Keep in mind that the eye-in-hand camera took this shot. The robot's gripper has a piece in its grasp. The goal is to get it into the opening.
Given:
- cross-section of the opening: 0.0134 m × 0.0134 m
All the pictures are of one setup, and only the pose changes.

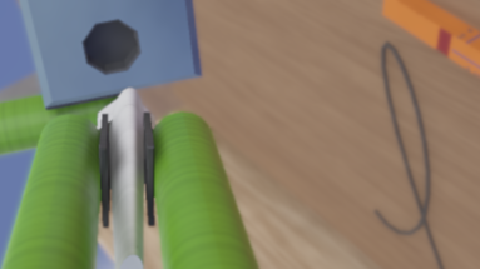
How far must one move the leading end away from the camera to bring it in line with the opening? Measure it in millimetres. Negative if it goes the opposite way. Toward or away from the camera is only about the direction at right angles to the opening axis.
-6.0
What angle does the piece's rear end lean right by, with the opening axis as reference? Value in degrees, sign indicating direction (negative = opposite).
-7

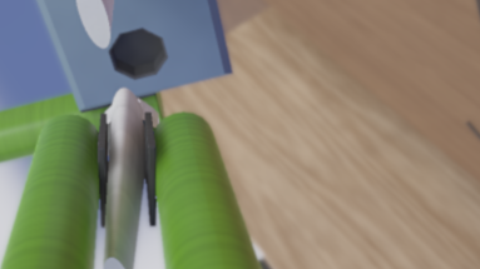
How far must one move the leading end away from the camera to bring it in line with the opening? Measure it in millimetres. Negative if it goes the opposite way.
0.4
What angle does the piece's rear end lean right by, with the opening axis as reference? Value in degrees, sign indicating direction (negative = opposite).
-4

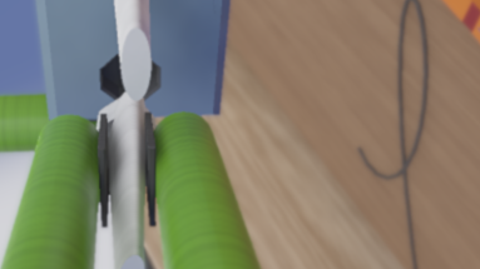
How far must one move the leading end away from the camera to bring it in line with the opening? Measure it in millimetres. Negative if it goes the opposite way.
-2.5
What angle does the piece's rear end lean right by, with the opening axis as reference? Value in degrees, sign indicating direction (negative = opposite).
-1

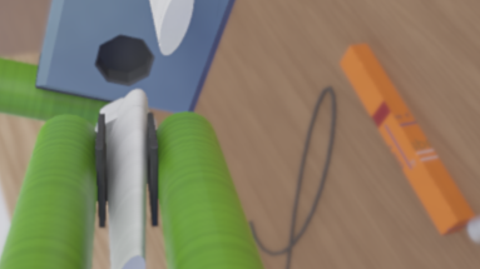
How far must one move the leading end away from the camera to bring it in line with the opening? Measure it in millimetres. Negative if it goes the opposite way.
0.1
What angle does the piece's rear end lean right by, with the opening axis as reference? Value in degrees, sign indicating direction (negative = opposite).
0

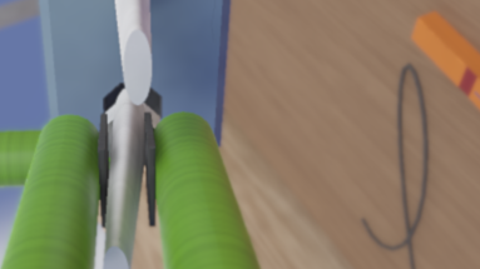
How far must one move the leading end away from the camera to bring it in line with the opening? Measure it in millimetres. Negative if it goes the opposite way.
4.0
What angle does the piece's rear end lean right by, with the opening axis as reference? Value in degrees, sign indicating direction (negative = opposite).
-5

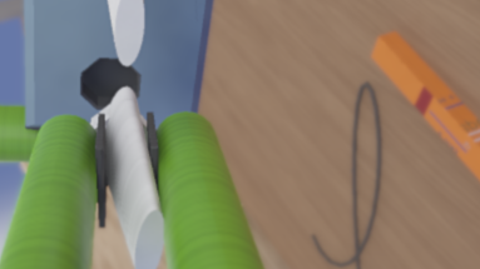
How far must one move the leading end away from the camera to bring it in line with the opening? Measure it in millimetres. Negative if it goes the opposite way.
-4.0
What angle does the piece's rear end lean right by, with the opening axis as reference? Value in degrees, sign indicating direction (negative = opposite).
5

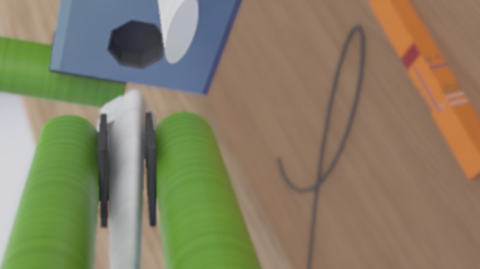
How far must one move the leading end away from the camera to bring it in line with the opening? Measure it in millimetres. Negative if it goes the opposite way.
0.3
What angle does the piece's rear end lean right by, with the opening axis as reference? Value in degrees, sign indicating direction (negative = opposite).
0

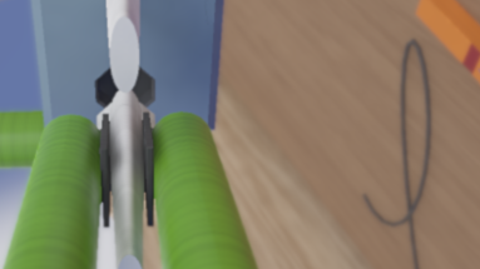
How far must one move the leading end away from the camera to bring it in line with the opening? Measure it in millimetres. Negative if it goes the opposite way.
0.0
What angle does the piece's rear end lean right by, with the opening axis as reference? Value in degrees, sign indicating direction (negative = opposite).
0
